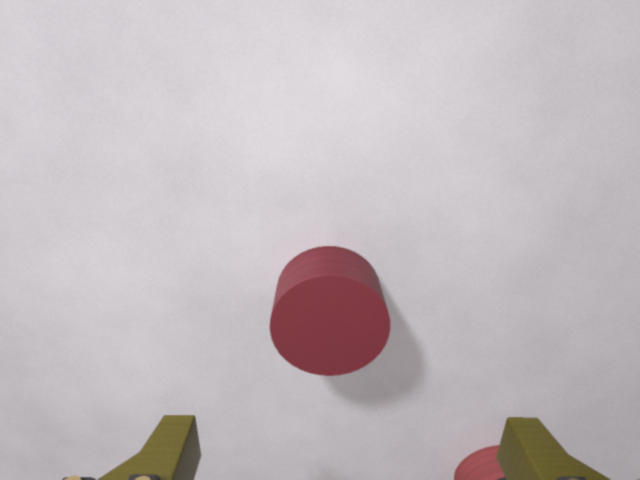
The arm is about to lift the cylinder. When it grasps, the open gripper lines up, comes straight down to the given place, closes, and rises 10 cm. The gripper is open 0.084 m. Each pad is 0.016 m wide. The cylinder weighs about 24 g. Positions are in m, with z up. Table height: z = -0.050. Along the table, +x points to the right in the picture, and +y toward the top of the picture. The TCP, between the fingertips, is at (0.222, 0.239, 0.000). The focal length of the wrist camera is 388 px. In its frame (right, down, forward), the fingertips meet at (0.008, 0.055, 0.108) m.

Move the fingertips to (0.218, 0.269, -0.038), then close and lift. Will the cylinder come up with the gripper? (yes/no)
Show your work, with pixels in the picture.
Open fingertips: (207, 277) and (458, 279)
Their height above the table: 0.012 m
Way in: clear.
The fingers overlap it by 0.010 m from their tips.
Width at the pads: 0.036 m
Once gripped, the pads press on it about 15° from head-on.
Weight: about 24 g
Center of mass: (329, 309), 0.013 m horizontally from the middle of where it's gripped
The pads can hold that.
Answer: yes

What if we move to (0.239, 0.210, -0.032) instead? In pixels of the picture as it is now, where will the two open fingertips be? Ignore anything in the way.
(276, 419) and (496, 420)
